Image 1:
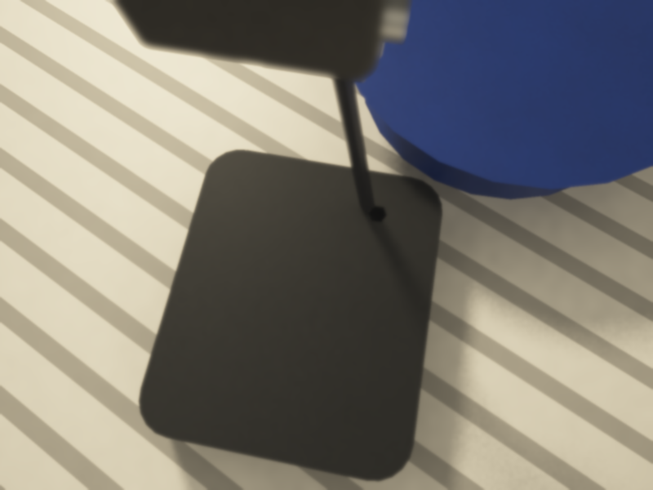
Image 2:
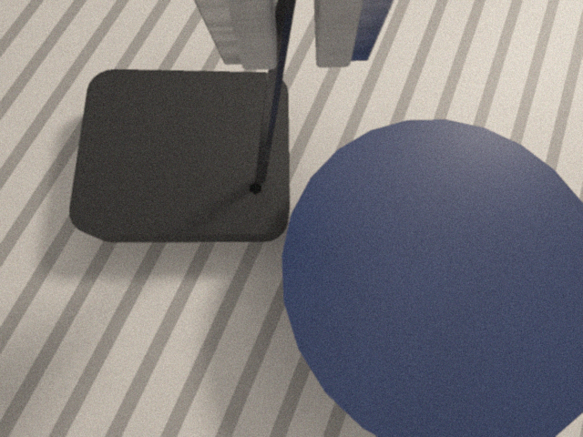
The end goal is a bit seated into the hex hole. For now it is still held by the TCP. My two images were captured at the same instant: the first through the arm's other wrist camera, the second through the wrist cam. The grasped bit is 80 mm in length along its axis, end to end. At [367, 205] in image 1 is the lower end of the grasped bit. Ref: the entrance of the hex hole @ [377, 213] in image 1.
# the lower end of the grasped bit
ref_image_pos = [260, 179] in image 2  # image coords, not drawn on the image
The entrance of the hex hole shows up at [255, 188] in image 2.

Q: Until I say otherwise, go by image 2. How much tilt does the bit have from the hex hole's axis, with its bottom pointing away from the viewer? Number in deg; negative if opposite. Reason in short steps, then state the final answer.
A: Bottom at [260, 179]
50 mm back along its center line: [280, 37]
If it were straight, that would be at [250, 77]
The difference has a component of 41.4 px away from the viewer
At about 4.76 px/mm, that's 41.4 / 4.76 = 8.7 mm
Its tail end leans asin(8.7 / 50) = 10° that way, so its bottom points toward the viewer
Answer: -10
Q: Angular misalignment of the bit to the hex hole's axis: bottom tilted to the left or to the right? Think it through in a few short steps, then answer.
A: Bottom at [260, 179]
50 mm back along its center line: [280, 37]
If it were straight, that would be at [250, 77]
The difference has a component of 36.3 px to the right
At about 5.54 px/mm, that's 36.3 / 5.54 = 6.6 mm
Its tail end leans asin(6.6 / 50) = 8° that way, so its bottom points to the left
Answer: left
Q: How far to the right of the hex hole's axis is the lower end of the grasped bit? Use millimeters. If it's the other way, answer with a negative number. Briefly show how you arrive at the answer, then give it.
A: Bottom at [260, 179], hex hole at [255, 188]
Gap along the axis ≈ 0.4 mm
Pushed straight in, it lands at [260, 179]
Its miss has a component of 5.7 px to the right
Scale that way ≈ 3.24 px/mm
Offset = 5.7 / 3.24 = 1.8 mm
Answer: 1.8
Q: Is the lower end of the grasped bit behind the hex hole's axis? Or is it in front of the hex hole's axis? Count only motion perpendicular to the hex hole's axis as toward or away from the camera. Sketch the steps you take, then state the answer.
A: Image 2: bottom at [260, 179], hex hole at [255, 188]
Image 1: bottom at [367, 205], hex hole at [377, 213]
Let g be the gap along the axis, d the offset away from image 2's camera, and s the offset to the right in image 2
s ≈ 1.8 mm
In image 2 it looks 2.5 mm out along the axis: 0.34 g + 0.94 d - 0.02 s = 2.5
In image 1 it looks 1.4 mm out along the axis: 0.39 g - 0.17 d + 0.91 s = 1.4
Solving: g = 0.5 mm, d = 2.5 mm
Answer: behind
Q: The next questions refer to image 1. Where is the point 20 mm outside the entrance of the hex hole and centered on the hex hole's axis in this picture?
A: [387, 173]
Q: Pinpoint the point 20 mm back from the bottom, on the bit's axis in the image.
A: [356, 151]
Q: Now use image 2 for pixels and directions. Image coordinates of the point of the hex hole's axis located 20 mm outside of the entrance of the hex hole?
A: [251, 161]
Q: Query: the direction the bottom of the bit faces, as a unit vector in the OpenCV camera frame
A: [-0.15, 0.43, 0.89]
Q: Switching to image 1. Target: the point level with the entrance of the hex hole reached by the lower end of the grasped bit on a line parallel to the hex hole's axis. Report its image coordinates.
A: [367, 205]
